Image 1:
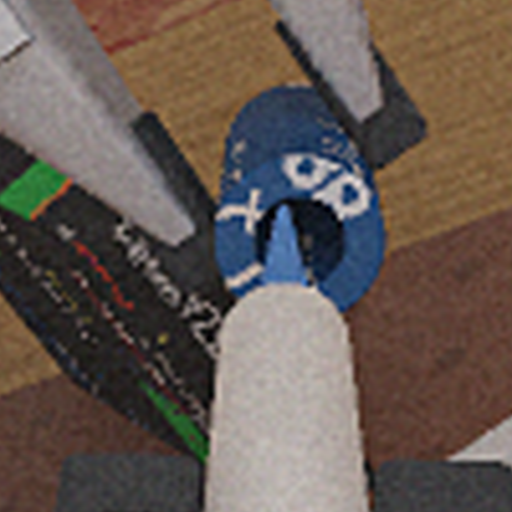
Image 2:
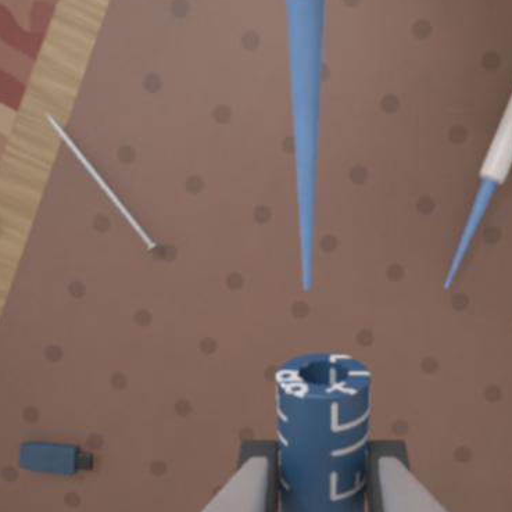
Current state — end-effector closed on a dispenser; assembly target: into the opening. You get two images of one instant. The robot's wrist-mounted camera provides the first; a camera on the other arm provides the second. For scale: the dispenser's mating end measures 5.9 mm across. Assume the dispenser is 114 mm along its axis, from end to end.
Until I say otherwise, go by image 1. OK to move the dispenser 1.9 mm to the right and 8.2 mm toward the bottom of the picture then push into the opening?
Yes. It's already straight, so go ahead.
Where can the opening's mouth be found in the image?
[299, 241]
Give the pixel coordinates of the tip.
[283, 211]
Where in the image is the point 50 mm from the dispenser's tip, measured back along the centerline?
[284, 352]
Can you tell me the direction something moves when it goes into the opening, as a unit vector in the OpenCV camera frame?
[0.00, -0.18, 0.98]
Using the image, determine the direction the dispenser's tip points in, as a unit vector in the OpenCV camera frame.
[0.00, -0.18, 0.98]
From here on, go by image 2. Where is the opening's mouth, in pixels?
[323, 372]
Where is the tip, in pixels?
[307, 288]
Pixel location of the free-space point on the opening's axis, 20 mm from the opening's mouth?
[324, 279]
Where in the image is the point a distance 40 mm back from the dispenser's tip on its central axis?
[305, 32]
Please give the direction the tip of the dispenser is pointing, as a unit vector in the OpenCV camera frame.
[0.00, 0.91, 0.41]
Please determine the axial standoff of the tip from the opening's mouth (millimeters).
21.0 mm
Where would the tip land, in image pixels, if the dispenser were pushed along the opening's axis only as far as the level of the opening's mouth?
[307, 392]
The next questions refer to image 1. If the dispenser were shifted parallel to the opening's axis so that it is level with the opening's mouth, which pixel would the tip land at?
[282, 169]
